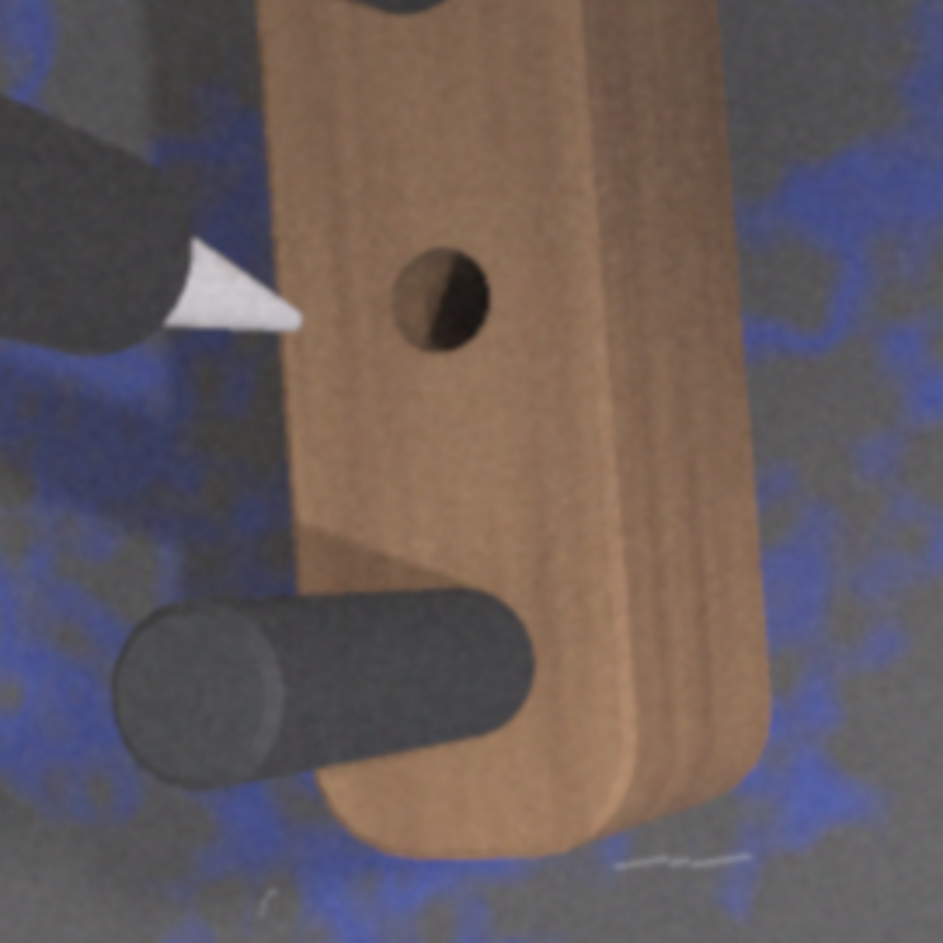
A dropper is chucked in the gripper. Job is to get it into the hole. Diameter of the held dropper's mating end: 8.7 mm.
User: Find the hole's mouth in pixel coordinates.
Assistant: (440, 300)

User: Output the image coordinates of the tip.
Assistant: (291, 320)

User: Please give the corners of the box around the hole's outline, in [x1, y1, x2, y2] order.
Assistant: [390, 247, 491, 353]

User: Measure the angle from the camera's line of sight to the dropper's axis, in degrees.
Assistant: 19°

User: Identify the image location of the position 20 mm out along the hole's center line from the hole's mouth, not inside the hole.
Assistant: (354, 279)

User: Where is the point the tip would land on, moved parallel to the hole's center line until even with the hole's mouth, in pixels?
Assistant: (427, 346)

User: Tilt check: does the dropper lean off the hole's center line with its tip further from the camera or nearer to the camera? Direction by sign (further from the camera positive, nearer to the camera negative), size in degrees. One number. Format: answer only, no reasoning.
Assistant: 6

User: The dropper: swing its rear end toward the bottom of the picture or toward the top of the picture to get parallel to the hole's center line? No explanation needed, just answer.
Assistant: down
